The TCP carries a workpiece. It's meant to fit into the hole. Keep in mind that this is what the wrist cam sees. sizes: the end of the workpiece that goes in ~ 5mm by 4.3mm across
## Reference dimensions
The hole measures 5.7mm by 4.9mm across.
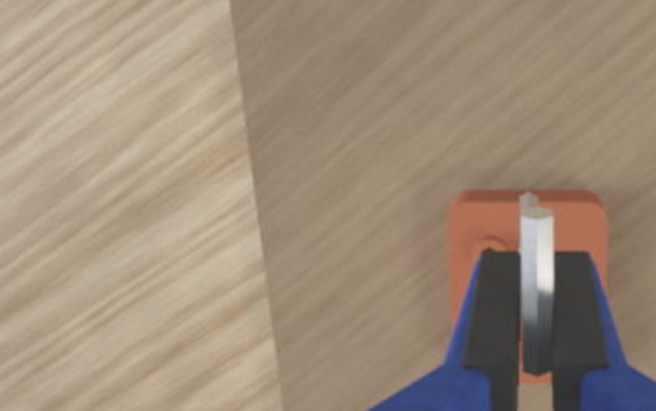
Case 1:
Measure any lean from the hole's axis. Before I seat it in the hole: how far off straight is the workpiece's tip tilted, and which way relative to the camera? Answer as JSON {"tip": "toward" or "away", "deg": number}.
{"tip": "away", "deg": 3}

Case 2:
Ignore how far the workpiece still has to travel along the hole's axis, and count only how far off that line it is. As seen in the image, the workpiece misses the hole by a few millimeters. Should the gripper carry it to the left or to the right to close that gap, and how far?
To the left, 8.4 mm

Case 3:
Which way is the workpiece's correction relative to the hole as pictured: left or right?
Left

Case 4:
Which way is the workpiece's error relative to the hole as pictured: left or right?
Right

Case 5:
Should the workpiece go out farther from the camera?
Yes

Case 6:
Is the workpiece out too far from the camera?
No

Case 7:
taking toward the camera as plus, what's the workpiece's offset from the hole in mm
+19.9 mm
